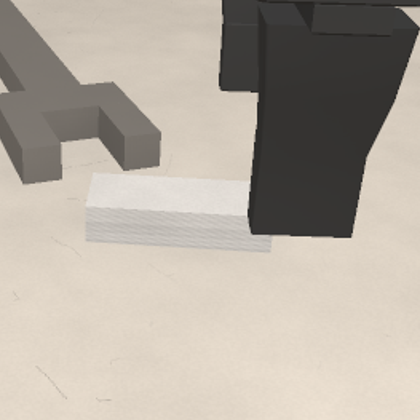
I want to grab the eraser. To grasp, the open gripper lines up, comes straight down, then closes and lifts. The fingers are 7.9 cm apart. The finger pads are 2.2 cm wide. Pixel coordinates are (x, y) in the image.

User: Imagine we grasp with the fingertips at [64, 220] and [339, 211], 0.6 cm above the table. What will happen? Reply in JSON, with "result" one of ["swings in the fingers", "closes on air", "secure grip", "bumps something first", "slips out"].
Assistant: {"result": "secure grip"}
